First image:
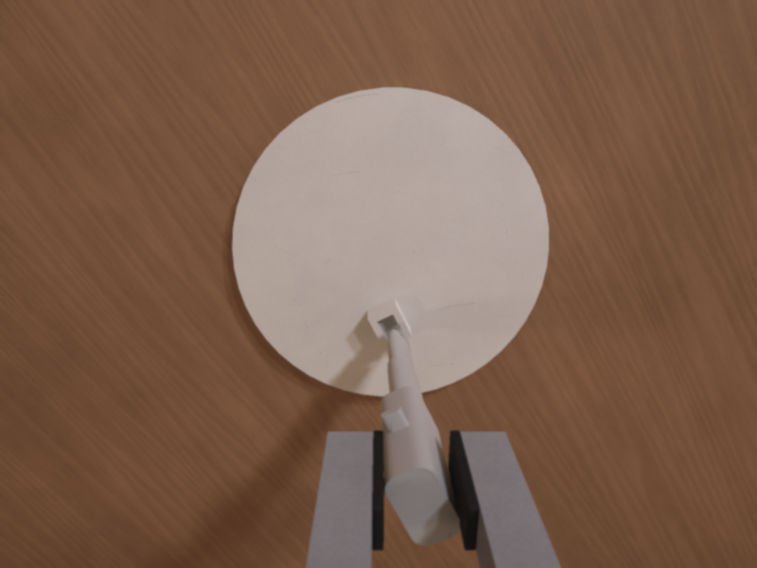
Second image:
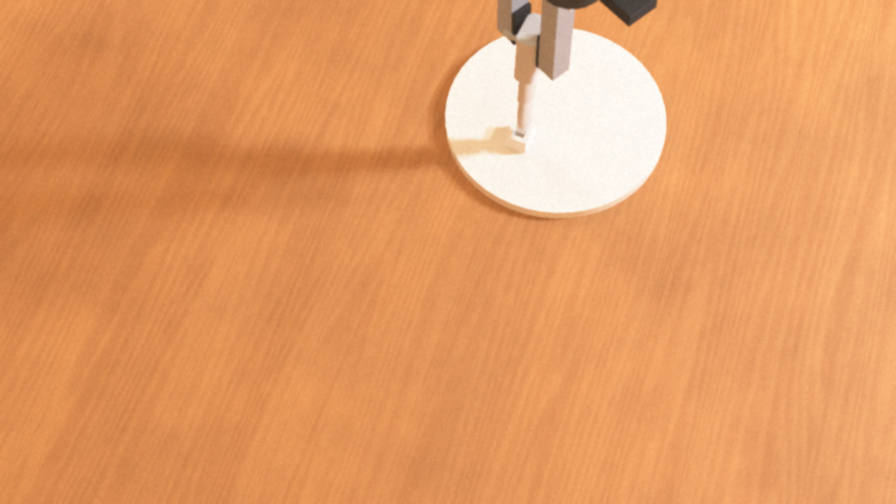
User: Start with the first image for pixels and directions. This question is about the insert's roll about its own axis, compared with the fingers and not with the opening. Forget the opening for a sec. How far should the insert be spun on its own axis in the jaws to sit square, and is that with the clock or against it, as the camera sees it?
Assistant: 25.5 degrees with the clock

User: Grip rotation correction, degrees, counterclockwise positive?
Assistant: -25.5°

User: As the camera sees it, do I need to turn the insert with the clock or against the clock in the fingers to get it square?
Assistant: with

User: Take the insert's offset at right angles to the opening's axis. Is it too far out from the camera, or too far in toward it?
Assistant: Too far out from the camera, 0.7 mm.

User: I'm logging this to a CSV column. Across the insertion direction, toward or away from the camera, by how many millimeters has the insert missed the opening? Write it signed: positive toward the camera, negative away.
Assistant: -0.7

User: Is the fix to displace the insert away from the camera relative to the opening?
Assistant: No

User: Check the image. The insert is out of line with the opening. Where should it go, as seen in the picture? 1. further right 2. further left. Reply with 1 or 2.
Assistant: 2
